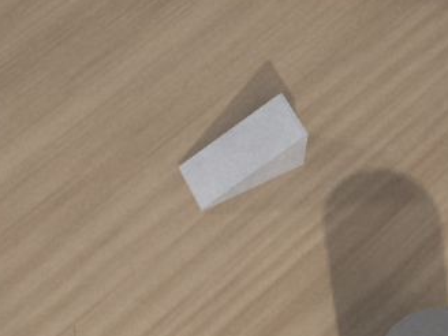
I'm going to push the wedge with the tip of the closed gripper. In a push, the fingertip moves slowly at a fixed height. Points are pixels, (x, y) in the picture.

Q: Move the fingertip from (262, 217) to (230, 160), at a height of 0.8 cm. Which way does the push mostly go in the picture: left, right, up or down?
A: up

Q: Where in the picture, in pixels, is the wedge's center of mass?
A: (255, 150)

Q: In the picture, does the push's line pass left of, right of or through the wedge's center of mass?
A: Left of it

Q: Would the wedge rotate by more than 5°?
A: Yes
